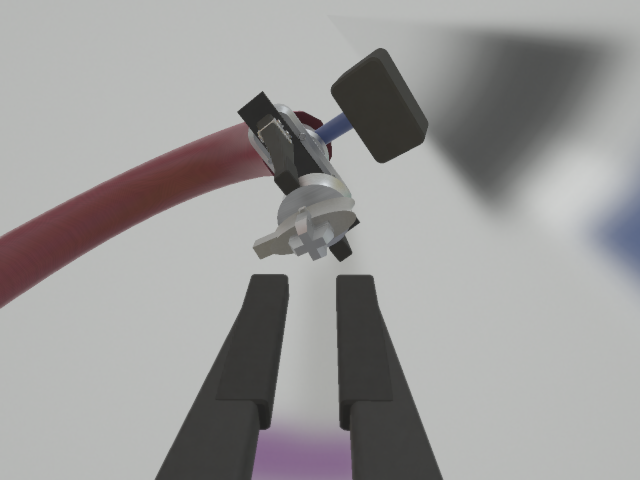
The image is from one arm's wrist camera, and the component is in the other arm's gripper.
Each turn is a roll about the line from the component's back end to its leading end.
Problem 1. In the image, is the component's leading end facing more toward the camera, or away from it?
Toward
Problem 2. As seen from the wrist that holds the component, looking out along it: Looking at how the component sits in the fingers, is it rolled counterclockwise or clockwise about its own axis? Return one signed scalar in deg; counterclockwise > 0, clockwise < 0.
10
